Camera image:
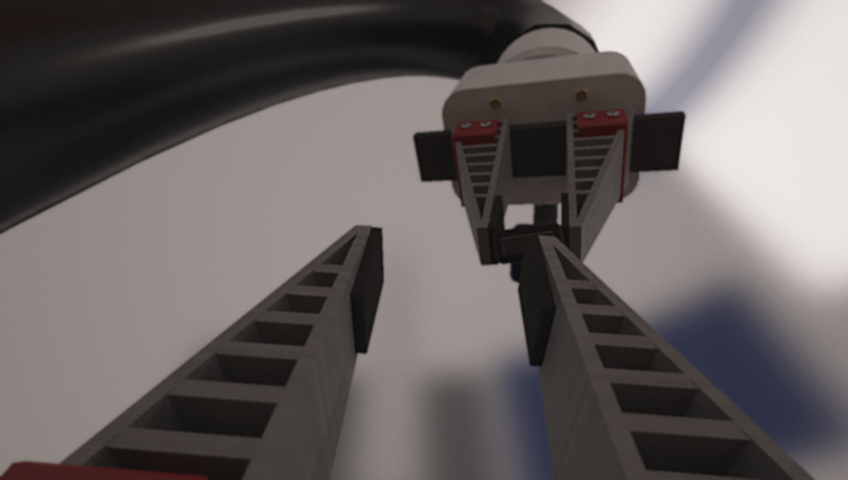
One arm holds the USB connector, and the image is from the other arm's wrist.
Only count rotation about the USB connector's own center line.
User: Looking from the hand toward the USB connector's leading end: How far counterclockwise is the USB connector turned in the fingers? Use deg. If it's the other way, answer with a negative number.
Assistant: -8

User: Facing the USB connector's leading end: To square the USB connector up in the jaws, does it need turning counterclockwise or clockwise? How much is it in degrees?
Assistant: clockwise, 8°

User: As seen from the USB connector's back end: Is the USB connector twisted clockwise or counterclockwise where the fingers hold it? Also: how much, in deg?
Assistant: clockwise, 8°

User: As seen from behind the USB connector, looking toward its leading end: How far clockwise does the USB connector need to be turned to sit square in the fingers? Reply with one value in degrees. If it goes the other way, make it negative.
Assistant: -8
